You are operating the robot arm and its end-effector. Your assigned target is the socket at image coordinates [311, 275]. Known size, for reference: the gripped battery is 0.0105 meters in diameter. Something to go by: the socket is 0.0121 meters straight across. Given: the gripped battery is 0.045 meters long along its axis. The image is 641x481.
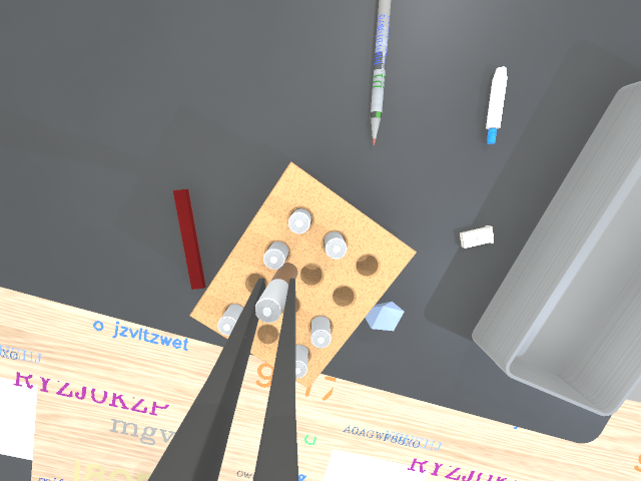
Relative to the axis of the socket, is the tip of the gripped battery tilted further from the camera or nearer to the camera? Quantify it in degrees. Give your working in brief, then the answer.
Tip at (288, 271)
30 mm back along its center line: (275, 295)
If it were straight, that would be at (281, 292)
The difference has a component of 4.1 px further from the camera
At about 2.19 px/mm, that's 4.1 / 2.19 = 1.9 mm
Its tail end leans asin(1.9 / 30) = 4° that way, so its tip points nearer to the camera
Answer: 4° nearer
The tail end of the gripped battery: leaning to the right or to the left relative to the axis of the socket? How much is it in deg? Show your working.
Tip at (288, 271)
30 mm back along its center line: (275, 295)
If it were straight, that would be at (281, 292)
The difference has a component of 4.9 px to the left
At about 2.33 px/mm, that's 4.9 / 2.33 = 2.1 mm
Its tail end leans asin(2.1 / 30) = 4° that way, so its tip points to the right
Answer: 4° left
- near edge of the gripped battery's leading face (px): (289, 263)
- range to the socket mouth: 15.8 cm
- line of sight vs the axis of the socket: 18°
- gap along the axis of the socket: 3.1 mm
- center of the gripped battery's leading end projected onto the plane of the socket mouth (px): (288, 270)
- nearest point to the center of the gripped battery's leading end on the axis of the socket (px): (311, 277)
